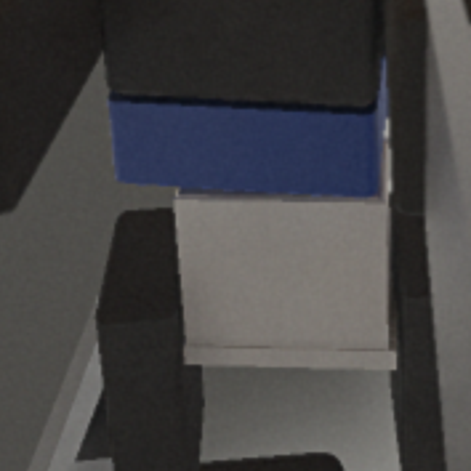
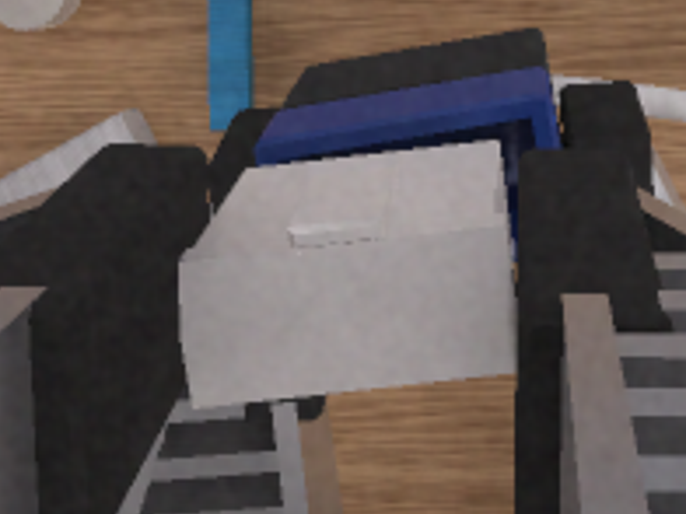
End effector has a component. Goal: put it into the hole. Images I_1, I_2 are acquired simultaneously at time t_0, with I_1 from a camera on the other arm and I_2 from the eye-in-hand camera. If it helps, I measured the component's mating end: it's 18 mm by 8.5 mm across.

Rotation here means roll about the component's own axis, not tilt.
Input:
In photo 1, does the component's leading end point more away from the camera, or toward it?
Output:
Toward
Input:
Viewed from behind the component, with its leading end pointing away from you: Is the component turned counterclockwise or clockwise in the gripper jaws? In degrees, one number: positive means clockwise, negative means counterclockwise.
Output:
-7.5
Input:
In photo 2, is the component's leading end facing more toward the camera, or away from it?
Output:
Away
